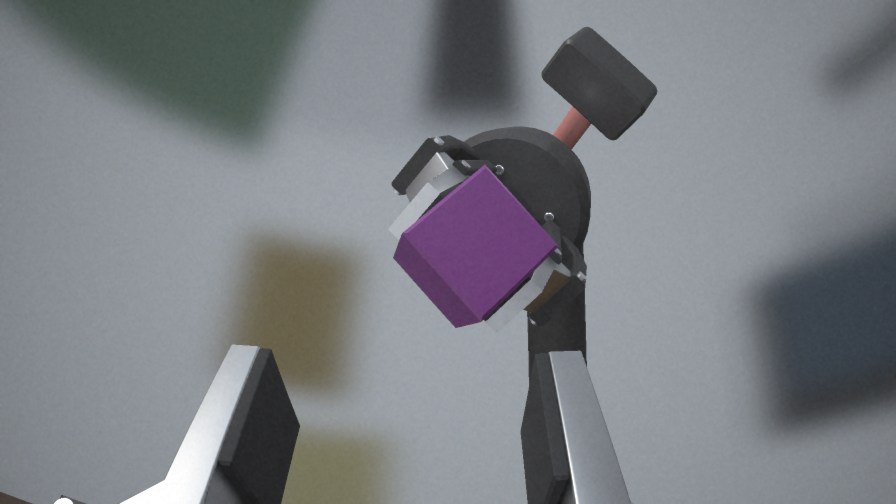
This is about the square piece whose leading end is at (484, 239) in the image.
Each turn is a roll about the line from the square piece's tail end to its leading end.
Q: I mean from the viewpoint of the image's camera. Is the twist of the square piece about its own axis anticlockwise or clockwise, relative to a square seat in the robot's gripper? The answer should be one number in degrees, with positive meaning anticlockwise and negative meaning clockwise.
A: -4

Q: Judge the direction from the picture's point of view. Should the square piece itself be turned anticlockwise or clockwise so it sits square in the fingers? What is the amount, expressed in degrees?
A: 4° anticlockwise

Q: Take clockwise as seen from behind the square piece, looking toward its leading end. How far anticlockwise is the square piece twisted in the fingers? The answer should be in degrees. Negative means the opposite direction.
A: 4

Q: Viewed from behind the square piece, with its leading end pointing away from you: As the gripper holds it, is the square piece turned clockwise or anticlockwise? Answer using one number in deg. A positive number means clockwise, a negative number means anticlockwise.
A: -4
